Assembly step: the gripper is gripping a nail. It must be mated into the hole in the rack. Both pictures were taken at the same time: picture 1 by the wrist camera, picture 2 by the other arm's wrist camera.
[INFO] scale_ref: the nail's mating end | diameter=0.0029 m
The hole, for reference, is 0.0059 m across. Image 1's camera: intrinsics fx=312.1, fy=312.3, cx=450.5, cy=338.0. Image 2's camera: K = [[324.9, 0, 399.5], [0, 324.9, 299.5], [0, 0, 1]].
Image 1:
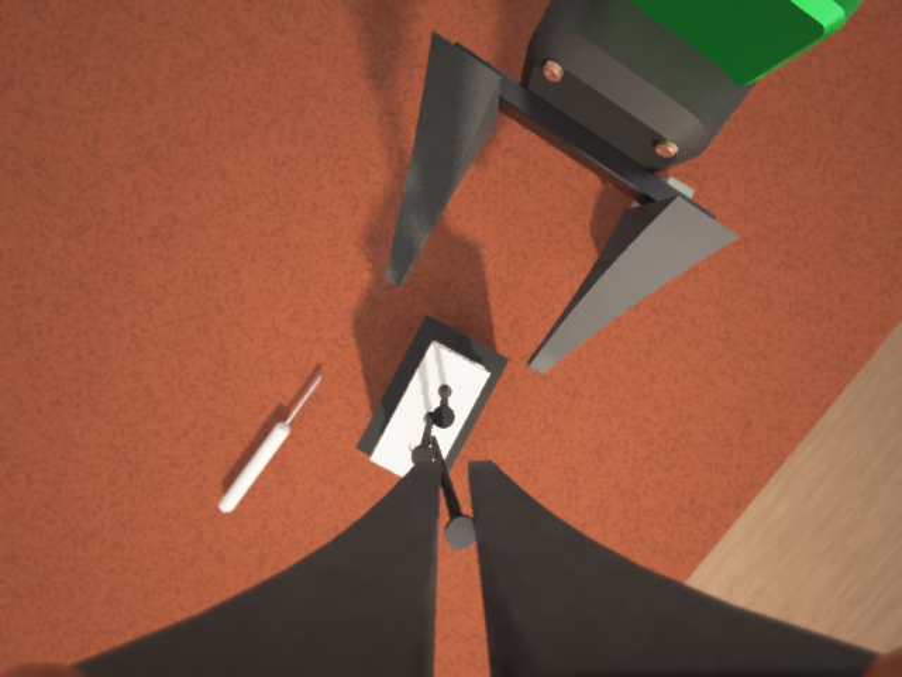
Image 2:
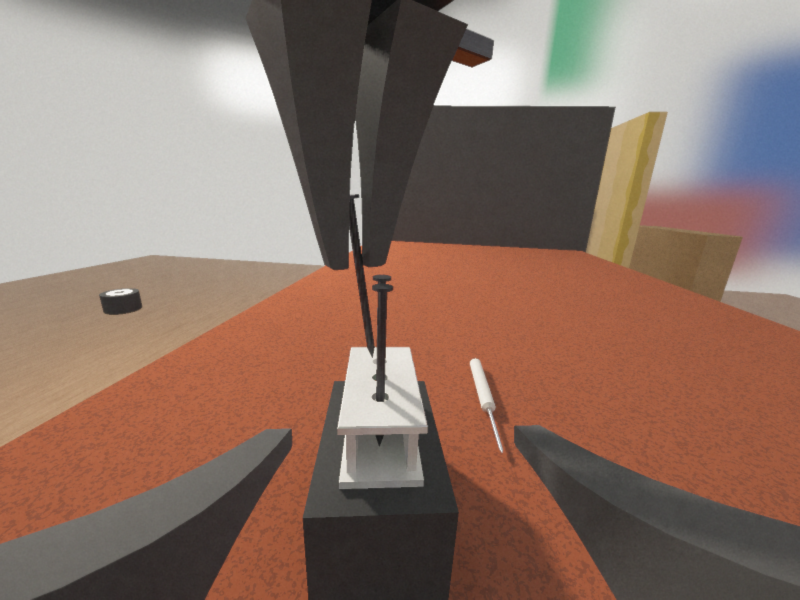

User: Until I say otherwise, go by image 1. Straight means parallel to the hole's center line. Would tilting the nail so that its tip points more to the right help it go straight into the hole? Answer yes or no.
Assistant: yes
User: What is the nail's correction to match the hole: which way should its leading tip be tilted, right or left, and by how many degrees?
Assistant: Right, 8 degrees
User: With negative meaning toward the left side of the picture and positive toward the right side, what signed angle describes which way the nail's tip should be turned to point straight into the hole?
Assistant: +8°
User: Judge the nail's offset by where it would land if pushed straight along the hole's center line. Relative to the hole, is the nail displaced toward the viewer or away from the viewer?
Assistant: Toward the viewer
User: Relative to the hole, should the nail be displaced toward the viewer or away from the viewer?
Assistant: Away from the viewer
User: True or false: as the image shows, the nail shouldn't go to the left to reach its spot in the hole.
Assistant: False
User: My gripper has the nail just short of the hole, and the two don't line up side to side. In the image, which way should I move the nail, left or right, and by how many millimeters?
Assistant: Left, 5.1 mm
